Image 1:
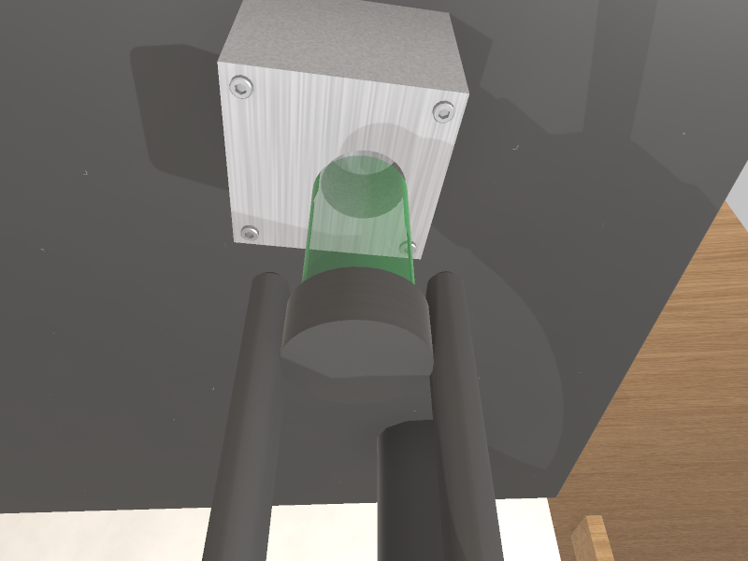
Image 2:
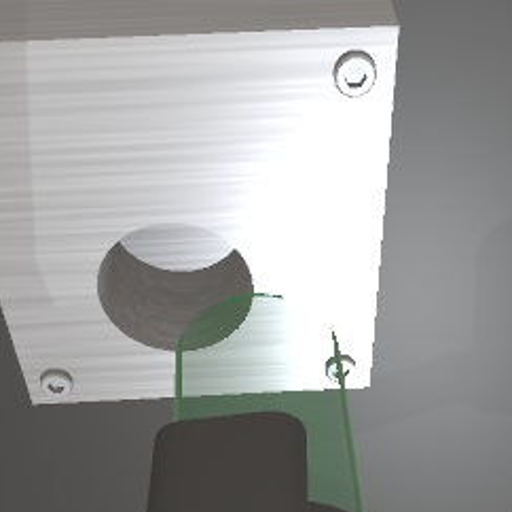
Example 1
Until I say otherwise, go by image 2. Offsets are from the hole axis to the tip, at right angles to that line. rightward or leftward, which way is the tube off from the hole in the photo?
rightward
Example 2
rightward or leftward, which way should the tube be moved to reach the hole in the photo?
leftward
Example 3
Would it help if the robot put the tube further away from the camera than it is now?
Yes
